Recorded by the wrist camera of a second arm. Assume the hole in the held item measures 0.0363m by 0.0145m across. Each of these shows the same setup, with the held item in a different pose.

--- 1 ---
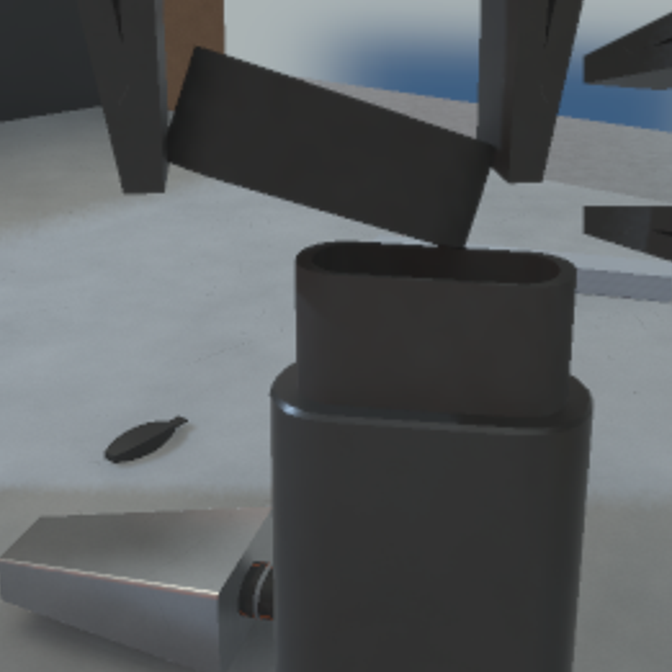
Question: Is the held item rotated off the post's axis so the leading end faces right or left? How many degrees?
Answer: 17 degrees left
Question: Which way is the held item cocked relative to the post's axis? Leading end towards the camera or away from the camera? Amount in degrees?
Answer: 12 degrees towards
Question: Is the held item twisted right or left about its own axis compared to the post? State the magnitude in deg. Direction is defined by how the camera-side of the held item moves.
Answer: 18 degrees right
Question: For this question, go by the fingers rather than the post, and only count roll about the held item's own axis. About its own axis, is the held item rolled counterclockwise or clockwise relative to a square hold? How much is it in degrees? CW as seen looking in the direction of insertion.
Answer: 1 degree counterclockwise
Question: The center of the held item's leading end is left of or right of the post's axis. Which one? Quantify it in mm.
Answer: 14.6 mm left
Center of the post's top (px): (436, 262)

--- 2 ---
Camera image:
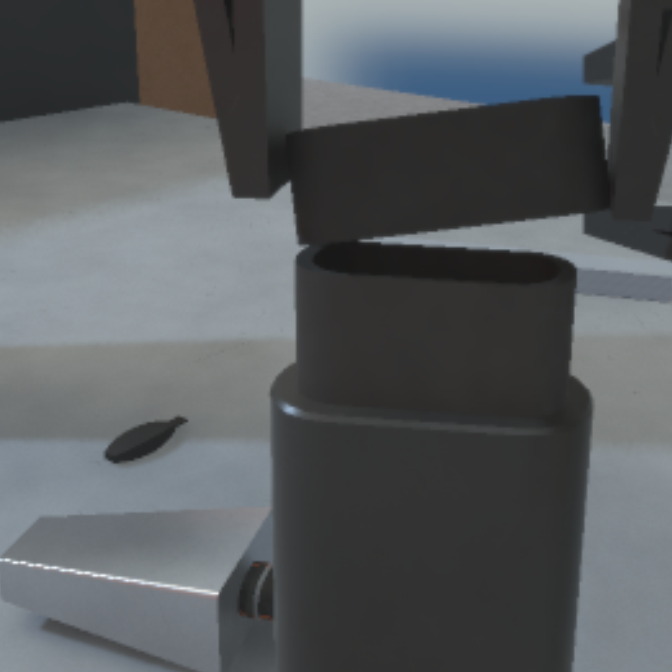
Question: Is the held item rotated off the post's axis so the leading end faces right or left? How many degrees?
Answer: 9 degrees right
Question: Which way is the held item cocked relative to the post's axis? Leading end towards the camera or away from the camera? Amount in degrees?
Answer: 16 degrees towards
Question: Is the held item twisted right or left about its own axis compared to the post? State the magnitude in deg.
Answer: 0 degrees
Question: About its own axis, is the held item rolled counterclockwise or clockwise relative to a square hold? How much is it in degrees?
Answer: 1 degree clockwise
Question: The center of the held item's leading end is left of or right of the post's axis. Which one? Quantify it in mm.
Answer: 2.2 mm right
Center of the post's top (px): (436, 262)

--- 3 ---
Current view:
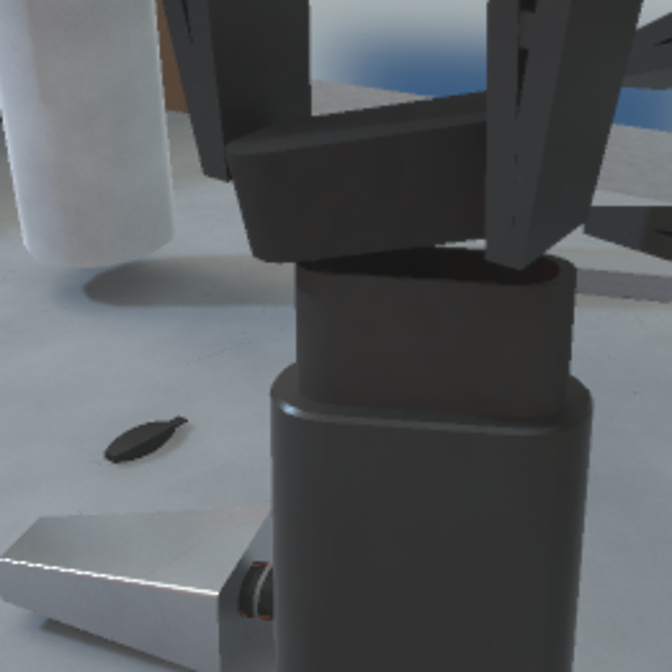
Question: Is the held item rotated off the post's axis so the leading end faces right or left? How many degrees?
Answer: 12 degrees right
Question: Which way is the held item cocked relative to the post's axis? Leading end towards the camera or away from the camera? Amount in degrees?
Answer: 1 degree away
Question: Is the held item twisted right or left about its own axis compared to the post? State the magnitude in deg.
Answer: 3 degrees left
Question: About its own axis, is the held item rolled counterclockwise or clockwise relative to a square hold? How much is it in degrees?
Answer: 26 degrees counterclockwise
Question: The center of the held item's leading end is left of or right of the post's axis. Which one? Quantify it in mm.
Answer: 4.0 mm left
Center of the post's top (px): (436, 262)

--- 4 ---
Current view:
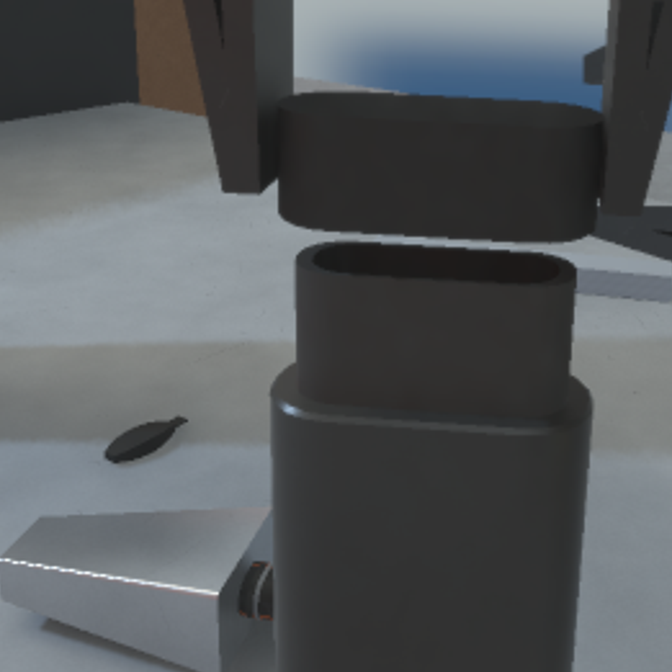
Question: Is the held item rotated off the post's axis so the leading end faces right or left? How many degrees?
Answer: 0 degrees
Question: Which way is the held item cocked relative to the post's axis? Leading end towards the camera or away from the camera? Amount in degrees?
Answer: 0 degrees
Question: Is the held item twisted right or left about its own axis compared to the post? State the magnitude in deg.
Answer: 0 degrees
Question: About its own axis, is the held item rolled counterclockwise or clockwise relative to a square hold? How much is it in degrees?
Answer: 0 degrees
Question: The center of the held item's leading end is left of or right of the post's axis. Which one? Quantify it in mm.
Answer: 0.0 mm
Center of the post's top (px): (436, 262)

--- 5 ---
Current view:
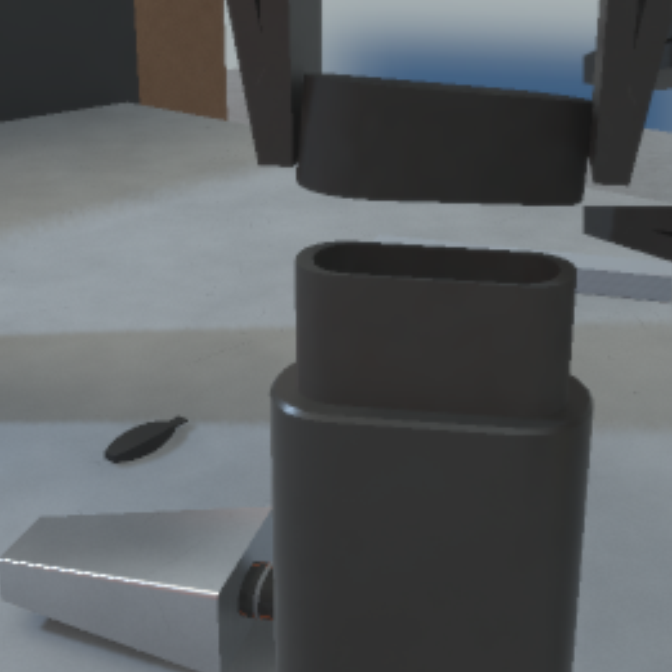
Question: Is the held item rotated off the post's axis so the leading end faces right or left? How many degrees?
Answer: 4 degrees left
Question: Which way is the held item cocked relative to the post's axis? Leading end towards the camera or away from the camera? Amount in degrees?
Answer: 6 degrees towards
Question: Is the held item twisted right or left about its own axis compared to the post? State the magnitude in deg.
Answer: 27 degrees right
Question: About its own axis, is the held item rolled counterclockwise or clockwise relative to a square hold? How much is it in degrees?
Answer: 28 degrees counterclockwise
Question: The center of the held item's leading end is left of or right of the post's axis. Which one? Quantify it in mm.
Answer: 0.8 mm right
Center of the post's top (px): (436, 262)

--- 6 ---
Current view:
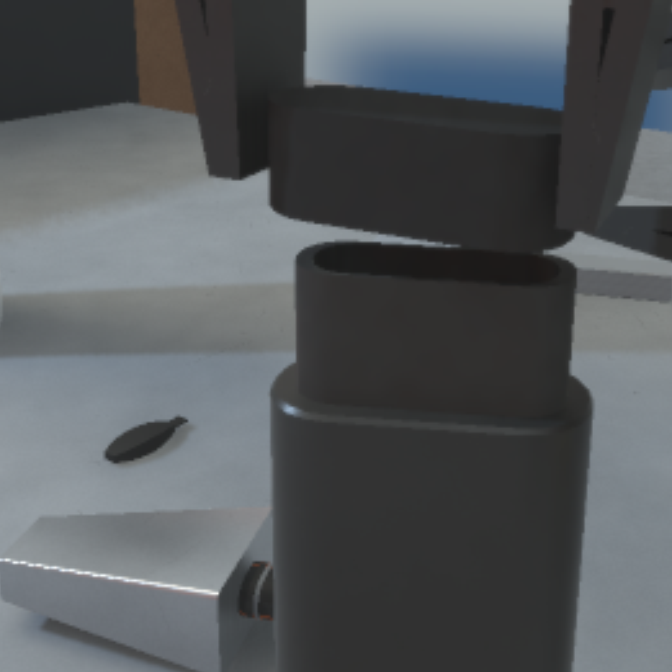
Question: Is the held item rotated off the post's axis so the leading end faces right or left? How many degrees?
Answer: 0 degrees
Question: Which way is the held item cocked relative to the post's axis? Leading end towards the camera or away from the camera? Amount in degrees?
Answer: 1 degree away
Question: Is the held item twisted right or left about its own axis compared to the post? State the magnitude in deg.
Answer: 15 degrees left
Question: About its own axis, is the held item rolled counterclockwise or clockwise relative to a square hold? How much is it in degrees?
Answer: 0 degrees
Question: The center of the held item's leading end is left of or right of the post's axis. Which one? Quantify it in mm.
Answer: 2.2 mm left
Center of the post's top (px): (436, 262)

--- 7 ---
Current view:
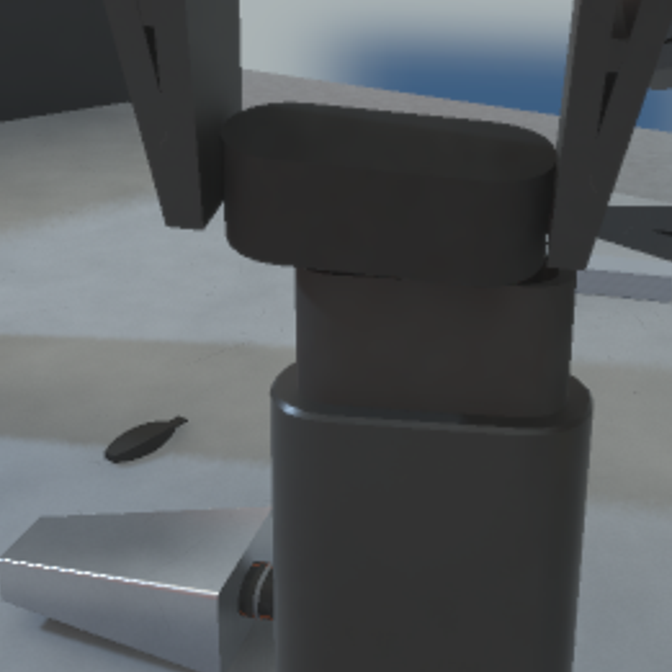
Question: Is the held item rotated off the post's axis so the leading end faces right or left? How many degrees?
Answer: 1 degree left
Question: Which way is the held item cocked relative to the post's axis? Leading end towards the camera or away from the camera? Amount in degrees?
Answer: 12 degrees away
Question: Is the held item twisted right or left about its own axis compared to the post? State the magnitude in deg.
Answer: 0 degrees
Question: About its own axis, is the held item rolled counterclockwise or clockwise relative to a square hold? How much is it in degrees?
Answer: 0 degrees
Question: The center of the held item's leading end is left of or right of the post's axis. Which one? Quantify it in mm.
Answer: 6.1 mm left
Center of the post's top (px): (436, 262)
